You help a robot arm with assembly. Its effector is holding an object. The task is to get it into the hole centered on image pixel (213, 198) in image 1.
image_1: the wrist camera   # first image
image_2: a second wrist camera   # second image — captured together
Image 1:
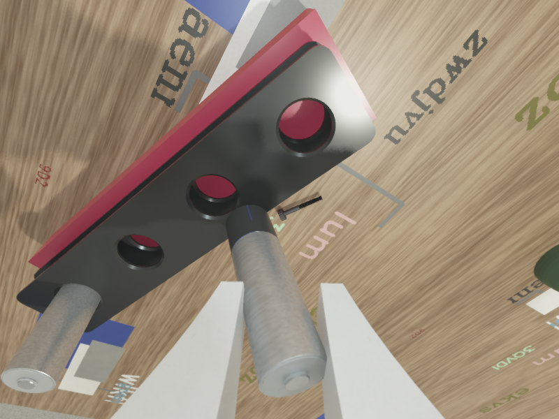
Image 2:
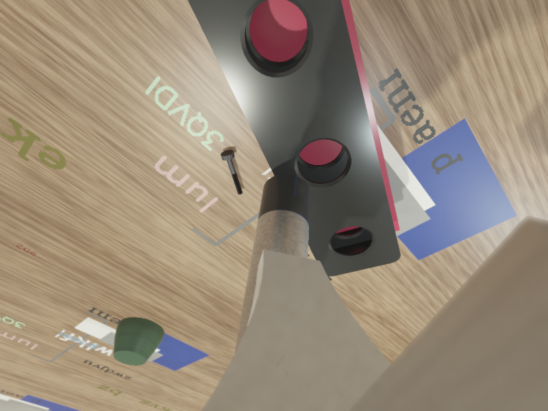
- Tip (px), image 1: (247, 223)
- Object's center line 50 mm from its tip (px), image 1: (279, 325)
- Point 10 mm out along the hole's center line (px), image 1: (210, 212)
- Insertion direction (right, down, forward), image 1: [-0.07, -0.57, 0.82]
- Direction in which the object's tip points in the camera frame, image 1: [-0.26, -0.56, 0.79]
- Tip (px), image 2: (286, 190)
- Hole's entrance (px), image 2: (322, 164)
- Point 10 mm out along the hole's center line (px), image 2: (325, 178)
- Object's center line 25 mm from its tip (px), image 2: (281, 243)
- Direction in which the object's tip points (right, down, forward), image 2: [0.10, -0.76, 0.64]
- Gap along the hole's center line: 3.5 mm
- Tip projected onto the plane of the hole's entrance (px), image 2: (286, 185)
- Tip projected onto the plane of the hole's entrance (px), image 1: (247, 218)

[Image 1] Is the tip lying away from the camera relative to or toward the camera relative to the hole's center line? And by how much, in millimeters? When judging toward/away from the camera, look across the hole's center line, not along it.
Away, 7.8 mm

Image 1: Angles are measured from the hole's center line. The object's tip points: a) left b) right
a

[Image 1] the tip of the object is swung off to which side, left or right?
left
